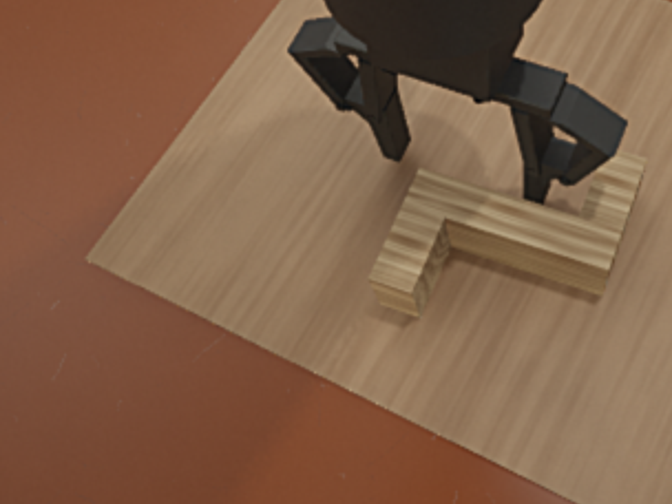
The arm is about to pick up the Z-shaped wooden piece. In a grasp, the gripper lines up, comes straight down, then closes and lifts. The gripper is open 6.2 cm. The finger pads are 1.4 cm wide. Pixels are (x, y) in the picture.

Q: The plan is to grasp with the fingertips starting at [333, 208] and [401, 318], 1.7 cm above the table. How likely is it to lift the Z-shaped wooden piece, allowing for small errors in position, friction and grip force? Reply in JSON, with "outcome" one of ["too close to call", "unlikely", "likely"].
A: {"outcome": "unlikely"}
